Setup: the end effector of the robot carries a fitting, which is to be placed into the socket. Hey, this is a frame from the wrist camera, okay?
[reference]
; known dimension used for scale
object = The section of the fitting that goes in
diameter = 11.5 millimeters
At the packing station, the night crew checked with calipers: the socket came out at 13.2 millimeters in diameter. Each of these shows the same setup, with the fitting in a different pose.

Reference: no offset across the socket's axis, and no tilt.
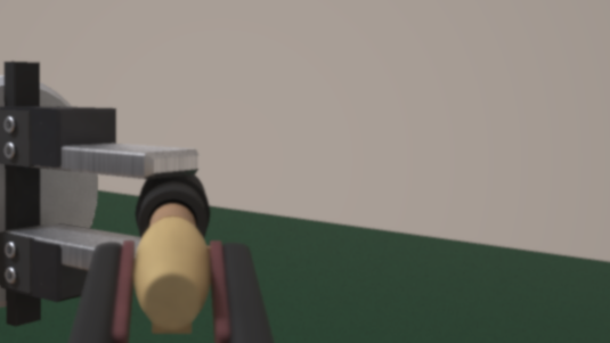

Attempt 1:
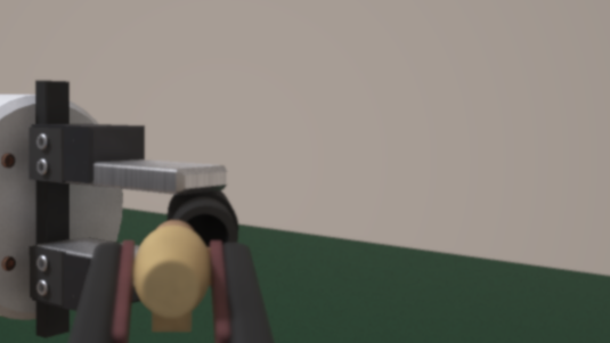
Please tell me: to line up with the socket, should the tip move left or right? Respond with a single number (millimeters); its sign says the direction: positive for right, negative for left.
8
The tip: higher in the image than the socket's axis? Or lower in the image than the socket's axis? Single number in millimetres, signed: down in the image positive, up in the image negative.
-1
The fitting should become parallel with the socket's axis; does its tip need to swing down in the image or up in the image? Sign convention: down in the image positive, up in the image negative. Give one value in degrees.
-4
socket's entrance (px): [204, 237]
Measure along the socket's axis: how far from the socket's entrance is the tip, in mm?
Can't tell exactly when looking along the axis: roughly 3 to 27 mm. A look from the side would help.

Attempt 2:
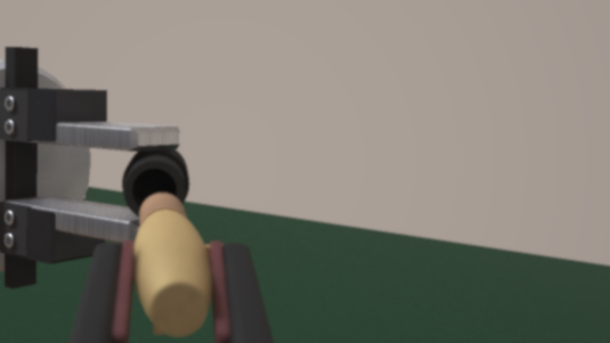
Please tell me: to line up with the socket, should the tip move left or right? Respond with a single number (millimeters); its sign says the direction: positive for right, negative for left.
-3
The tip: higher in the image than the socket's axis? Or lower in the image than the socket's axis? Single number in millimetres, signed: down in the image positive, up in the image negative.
3
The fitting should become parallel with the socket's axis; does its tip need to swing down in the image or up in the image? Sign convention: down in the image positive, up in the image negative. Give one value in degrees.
3
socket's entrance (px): [154, 190]
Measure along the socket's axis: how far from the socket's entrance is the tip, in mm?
Can't tell exactly when looking along the axis: roughly 22 to 48 mm. A look from the side would help.

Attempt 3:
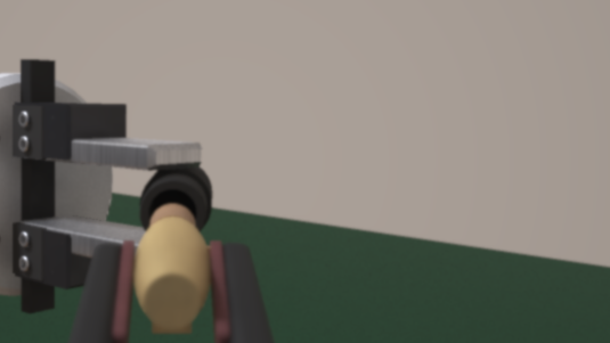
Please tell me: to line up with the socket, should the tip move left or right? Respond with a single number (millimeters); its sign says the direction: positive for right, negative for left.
-1
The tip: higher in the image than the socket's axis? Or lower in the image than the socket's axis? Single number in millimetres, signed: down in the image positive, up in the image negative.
2
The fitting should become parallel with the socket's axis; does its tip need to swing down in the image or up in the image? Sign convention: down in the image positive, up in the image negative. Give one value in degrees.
1
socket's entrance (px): [172, 213]
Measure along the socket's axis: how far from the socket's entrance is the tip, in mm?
Can't tell exactly when looking along the axis: roughly 5 to 28 mm. A look from the side would help.

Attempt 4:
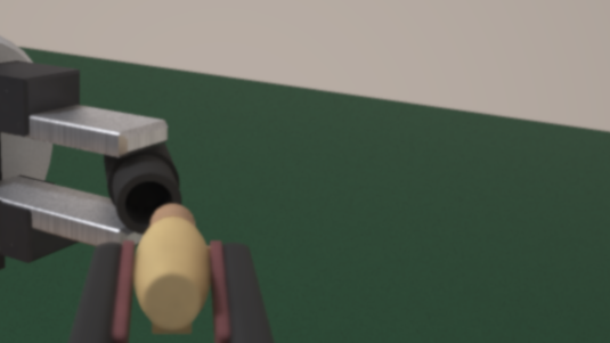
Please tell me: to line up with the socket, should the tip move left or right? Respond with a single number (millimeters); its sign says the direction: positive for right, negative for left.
-4
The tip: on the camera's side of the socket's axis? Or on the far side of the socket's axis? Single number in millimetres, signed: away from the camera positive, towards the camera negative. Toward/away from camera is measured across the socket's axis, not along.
3
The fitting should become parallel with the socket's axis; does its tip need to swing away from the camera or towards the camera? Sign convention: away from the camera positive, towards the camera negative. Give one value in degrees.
-12
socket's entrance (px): [149, 204]
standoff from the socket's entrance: 15 mm
